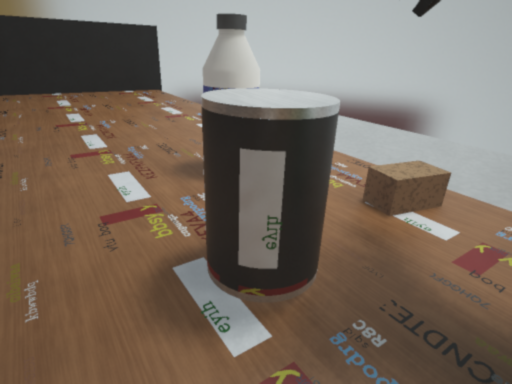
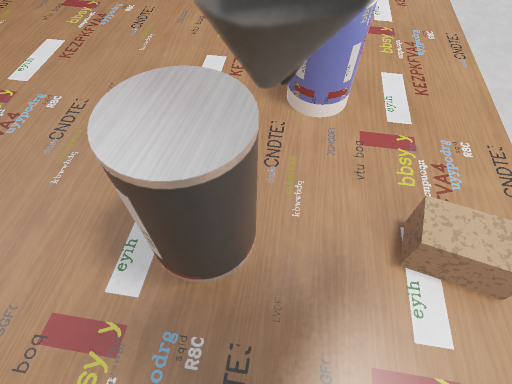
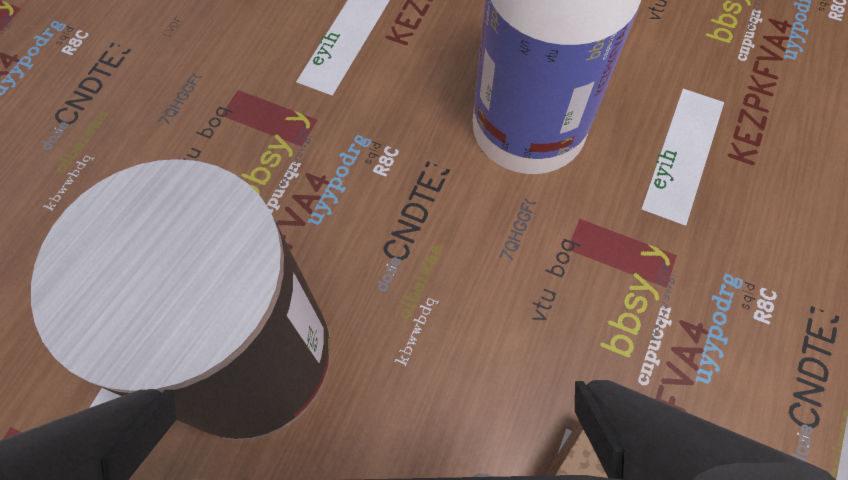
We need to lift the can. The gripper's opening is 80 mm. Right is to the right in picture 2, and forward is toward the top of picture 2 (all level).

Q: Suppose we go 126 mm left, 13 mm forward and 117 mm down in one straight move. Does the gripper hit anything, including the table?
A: Yes
